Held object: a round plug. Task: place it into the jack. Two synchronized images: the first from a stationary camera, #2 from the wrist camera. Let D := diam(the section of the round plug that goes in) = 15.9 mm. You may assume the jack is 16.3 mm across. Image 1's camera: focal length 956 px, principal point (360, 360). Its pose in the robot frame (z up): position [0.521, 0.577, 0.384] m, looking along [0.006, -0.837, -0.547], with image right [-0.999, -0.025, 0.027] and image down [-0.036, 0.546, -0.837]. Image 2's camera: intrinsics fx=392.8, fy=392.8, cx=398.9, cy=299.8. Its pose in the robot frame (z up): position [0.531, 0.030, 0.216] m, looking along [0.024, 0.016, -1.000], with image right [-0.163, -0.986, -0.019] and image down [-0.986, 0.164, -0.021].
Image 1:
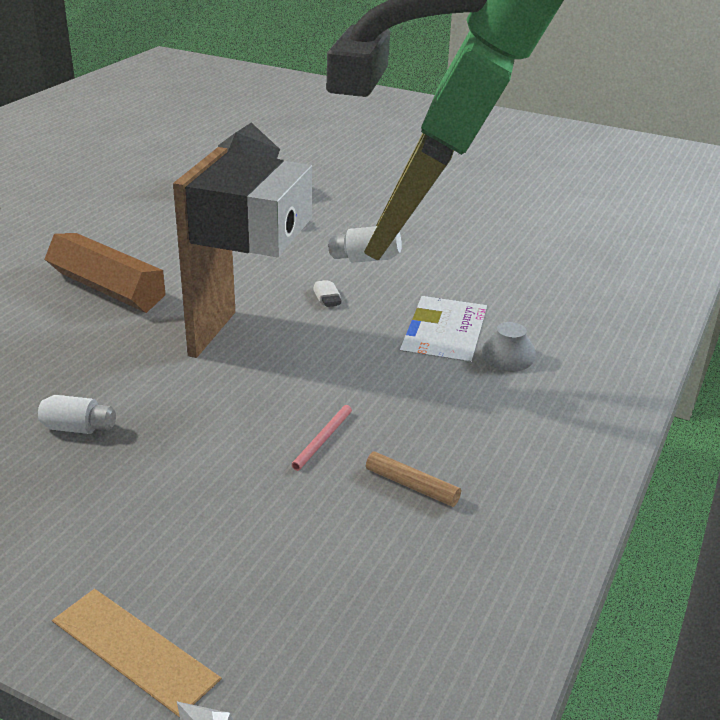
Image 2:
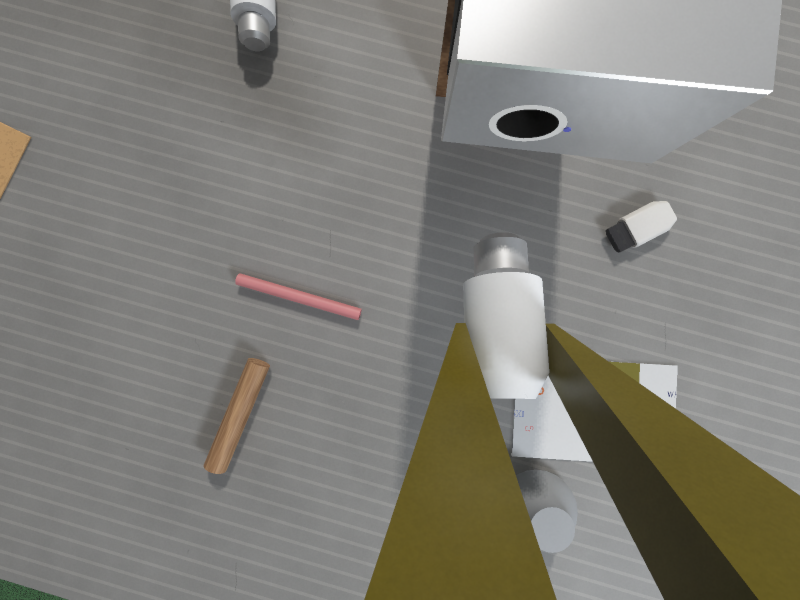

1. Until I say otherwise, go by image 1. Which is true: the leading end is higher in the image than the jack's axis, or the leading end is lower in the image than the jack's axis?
Lower
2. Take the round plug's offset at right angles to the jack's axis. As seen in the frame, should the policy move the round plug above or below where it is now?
Above
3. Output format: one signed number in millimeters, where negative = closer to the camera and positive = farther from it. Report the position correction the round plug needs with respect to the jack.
-5.5
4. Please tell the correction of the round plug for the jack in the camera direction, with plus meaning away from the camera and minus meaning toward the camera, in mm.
-5.5 mm
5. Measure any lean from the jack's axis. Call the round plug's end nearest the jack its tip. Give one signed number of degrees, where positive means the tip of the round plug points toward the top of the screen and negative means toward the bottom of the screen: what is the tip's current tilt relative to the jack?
-14
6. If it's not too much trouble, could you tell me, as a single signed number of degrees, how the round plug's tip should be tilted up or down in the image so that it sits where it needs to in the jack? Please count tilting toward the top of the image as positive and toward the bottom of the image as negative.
+14°
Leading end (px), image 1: (330, 247)
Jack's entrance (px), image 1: (290, 221)
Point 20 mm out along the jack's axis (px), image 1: (318, 226)
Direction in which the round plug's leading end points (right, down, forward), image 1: [-0.96, 0.06, 0.26]
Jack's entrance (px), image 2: (526, 124)
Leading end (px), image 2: (499, 239)
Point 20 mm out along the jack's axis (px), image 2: (518, 197)
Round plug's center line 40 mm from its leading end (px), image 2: (506, 372)
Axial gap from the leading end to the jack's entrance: 29.2 mm
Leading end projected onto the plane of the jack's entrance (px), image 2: (509, 145)
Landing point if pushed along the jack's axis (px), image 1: (289, 241)
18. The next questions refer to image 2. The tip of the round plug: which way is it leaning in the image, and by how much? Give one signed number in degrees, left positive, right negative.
9°
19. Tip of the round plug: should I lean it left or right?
Right.
